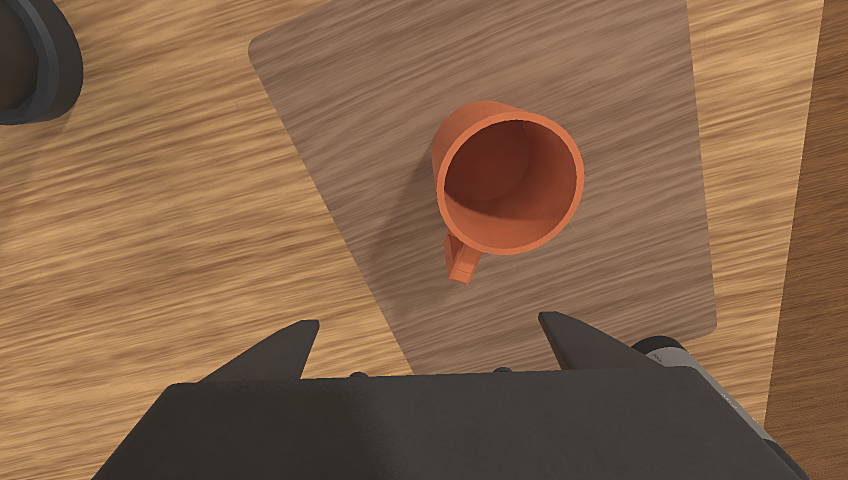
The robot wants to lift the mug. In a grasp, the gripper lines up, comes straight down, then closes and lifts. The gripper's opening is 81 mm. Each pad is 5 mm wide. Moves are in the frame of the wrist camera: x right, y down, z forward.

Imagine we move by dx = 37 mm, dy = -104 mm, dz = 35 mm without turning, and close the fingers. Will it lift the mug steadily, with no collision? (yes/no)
no

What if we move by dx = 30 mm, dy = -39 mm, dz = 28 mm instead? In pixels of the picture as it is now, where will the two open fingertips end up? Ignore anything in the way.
(405, 221) and (587, 214)

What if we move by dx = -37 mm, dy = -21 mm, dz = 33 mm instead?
(258, 262) and (435, 256)

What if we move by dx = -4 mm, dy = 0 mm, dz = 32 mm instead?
(330, 308) and (508, 302)

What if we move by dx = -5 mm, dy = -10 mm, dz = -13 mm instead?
(294, 303) and (535, 295)

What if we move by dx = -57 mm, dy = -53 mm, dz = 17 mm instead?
(192, 186) and (387, 179)

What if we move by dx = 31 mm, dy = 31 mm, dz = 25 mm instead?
(407, 380) and (592, 374)

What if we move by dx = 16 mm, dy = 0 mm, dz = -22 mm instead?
(351, 339) and (610, 330)

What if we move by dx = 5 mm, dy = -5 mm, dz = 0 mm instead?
(333, 309) and (552, 302)
